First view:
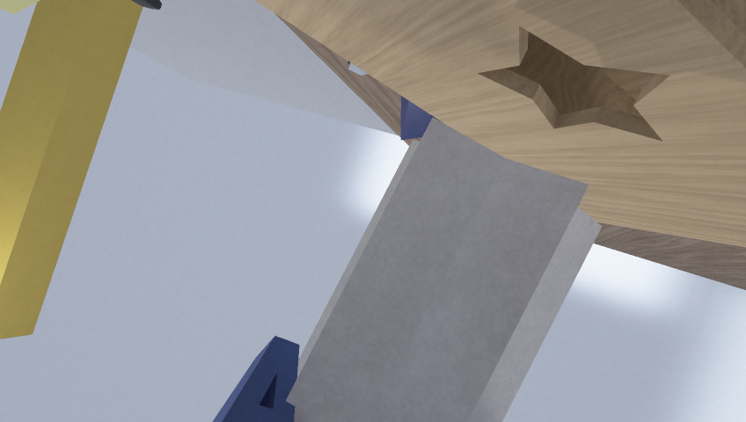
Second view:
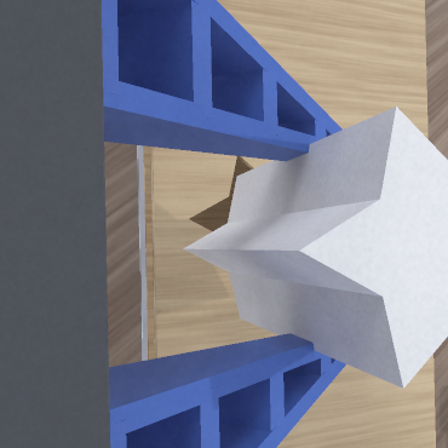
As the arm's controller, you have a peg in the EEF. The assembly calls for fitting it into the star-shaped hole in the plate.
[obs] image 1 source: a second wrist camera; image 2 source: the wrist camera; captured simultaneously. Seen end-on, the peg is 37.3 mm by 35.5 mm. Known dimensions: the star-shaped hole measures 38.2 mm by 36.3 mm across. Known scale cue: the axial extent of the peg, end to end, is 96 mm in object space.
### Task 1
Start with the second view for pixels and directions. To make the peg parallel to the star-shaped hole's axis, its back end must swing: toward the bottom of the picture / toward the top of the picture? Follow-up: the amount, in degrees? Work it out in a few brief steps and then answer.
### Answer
Tip at (262, 246)
50 mm back along its center line: (325, 246)
If it were straight, that would be at (314, 247)
The difference has a component of 1.1 px toward the top of the picture
At about 5.03 px/mm, that's 1.1 / 5.03 = 0.2 mm
Its back end leans asin(0.2 / 50) = 0° that way
=> 0 degrees
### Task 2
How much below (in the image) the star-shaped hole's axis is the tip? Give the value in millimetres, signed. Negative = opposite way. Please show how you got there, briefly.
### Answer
Tip at (262, 246), star-shaped hole at (260, 218)
Gap along the axis ≈ 21.4 mm
Pushed straight in, it lands at (246, 246)
Its miss has a component of 28.1 px toward the bottom of the picture
Scale that way ≈ 3.35 px/mm
Offset = 28.1 / 3.35 = 8.4 mm
=> 8.4
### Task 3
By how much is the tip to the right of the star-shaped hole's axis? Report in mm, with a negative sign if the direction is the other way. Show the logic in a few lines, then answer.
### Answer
Tip at (262, 246), star-shaped hole at (260, 218)
Gap along the axis ≈ 21.4 mm
Pushed straight in, it lands at (246, 246)
Its miss has a component of 13.4 px to the left
Scale that way ≈ 3.45 px/mm
Offset = 13.4 / 3.45 = 3.9 mm
=> -3.9
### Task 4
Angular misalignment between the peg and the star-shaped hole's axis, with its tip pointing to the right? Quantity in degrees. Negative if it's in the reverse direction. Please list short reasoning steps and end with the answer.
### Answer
Tip at (262, 246)
50 mm back along its center line: (325, 246)
If it were straight, that would be at (314, 247)
The difference has a component of 10.7 px to the right
At about 4.93 px/mm, that's 10.7 / 4.93 = 2.2 mm
Its back end leans asin(2.2 / 50) = 3° that way, so its tip points to the left
=> -3
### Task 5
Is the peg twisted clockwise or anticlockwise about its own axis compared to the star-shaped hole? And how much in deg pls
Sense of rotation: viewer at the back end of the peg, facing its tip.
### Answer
0 degrees
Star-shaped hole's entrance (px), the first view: (570, 92)
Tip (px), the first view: (502, 173)
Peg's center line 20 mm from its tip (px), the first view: (449, 277)
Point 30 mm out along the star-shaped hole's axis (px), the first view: (501, 235)
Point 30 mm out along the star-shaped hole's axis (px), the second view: (284, 214)
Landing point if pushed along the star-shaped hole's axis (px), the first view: (556, 64)
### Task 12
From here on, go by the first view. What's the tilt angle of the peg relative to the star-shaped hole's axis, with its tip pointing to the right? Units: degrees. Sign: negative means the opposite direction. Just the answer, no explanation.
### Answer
1
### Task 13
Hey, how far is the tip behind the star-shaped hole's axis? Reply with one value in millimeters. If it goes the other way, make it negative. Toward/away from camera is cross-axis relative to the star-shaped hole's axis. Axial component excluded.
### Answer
-8.1
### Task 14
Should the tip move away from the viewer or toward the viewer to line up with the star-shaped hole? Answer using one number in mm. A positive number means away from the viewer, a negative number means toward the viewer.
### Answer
8.1
